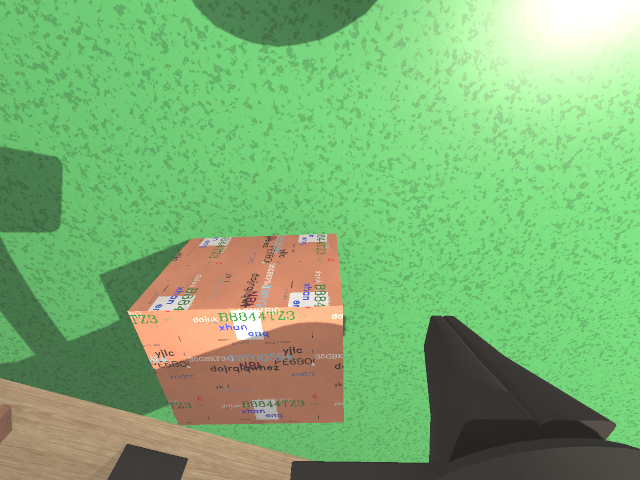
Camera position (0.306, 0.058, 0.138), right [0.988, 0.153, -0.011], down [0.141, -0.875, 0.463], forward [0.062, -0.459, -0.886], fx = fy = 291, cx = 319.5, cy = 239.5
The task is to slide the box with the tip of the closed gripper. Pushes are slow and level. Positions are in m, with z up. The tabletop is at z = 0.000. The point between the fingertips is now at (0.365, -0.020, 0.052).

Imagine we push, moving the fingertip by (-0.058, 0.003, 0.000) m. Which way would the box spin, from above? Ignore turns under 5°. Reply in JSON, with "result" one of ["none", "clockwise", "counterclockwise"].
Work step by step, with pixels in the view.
The push goes from (437, 330) to (294, 307).
In the view, it goes mostly left.
The center of mass is at (262, 323). Projected to the push's height, it's at (252, 362).
The push's line passes above the center of mass.
Pushing left, above the center of mass, turns it counterclockwise.
Answer: {"result": "counterclockwise"}
